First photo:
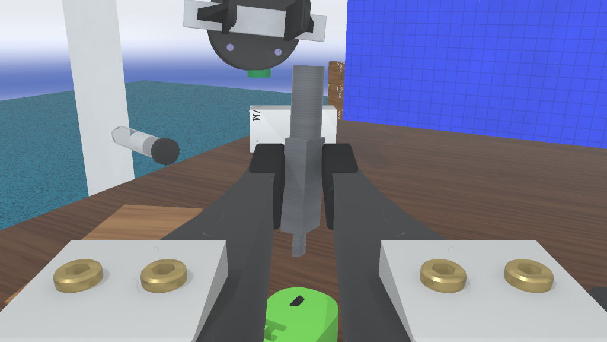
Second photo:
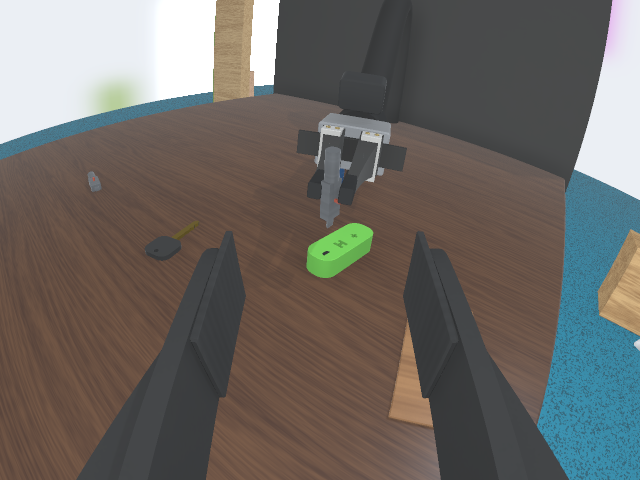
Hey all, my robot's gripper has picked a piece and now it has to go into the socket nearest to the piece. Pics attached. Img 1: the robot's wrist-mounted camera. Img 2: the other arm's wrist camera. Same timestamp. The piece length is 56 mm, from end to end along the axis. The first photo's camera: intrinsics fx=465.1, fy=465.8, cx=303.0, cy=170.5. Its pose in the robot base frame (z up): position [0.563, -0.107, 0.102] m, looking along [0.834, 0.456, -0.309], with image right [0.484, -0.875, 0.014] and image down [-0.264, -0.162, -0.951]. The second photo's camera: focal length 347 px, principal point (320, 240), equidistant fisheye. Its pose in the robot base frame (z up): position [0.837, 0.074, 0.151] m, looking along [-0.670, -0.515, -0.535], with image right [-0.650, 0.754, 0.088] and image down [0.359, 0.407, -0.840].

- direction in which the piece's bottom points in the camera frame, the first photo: [-0.05, 0.98, 0.19]
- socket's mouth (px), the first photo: (297, 301)
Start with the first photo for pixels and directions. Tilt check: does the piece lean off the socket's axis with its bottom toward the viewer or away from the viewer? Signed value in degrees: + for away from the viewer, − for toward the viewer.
-7
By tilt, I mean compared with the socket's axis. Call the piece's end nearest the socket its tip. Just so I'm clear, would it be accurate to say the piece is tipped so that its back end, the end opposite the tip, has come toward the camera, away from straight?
No
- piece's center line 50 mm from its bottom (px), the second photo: (332, 158)
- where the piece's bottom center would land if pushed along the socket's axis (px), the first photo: (298, 308)
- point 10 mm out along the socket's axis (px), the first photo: (298, 274)
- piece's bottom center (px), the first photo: (299, 254)
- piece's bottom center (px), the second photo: (329, 225)
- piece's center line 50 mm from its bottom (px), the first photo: (307, 87)
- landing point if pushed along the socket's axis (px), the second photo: (326, 249)
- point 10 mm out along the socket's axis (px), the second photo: (327, 240)
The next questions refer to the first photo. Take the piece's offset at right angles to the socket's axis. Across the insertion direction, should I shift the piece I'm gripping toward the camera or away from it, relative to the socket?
I should shift it away from the camera.
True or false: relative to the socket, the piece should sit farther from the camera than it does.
True
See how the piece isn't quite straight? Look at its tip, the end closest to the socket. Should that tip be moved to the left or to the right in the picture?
Right
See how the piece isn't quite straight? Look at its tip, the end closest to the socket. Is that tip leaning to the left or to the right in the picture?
Left
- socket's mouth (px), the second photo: (325, 252)
